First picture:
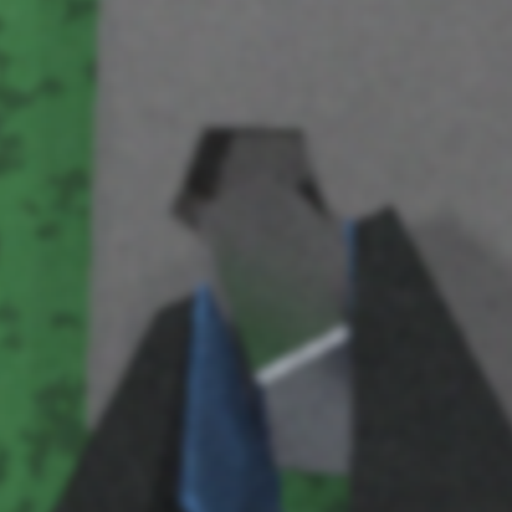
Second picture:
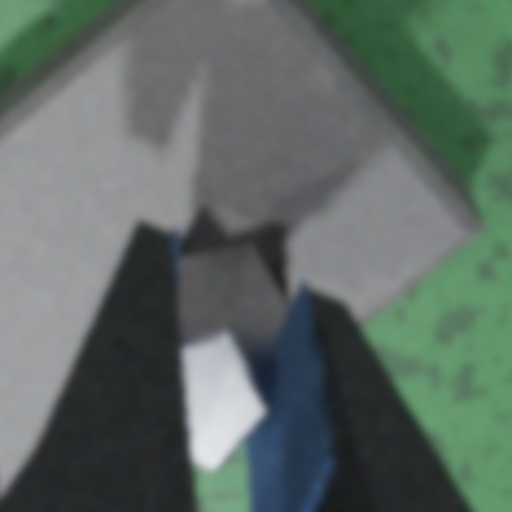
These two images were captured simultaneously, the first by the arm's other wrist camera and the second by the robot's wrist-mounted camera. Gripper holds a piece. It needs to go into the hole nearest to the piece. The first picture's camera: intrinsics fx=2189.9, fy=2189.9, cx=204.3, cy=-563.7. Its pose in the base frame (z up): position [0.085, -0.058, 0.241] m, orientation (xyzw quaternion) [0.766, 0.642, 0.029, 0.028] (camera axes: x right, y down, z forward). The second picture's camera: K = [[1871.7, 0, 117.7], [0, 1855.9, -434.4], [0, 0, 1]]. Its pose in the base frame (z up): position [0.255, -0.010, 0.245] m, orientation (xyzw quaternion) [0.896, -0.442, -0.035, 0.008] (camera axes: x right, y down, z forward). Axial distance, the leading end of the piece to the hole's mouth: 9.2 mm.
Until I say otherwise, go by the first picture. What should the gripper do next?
Swing the piece's rear end 9° left, pivoting on its tip. Twist it 27° clockwise, as seen from its rear end. Then guide it straight in.
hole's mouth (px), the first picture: (250, 195)
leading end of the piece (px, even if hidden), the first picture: (259, 236)
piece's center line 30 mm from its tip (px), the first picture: (324, 396)
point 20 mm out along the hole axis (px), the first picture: (256, 286)
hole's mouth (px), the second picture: (230, 269)
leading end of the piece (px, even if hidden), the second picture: (227, 299)
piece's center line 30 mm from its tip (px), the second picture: (200, 392)
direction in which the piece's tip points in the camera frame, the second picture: [0.15, 0.08, 0.99]
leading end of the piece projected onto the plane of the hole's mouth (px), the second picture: (227, 265)
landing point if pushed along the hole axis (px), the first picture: (256, 195)
